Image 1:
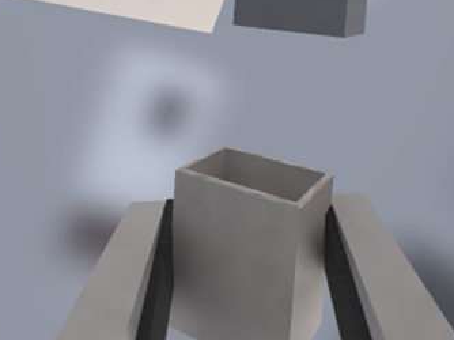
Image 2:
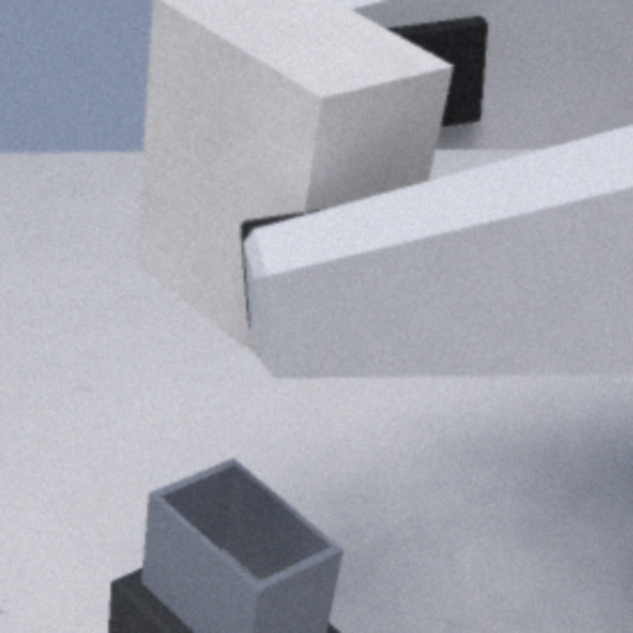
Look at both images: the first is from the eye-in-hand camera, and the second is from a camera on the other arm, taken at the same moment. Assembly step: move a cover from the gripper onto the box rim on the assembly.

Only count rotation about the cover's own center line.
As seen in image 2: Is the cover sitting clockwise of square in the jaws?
no
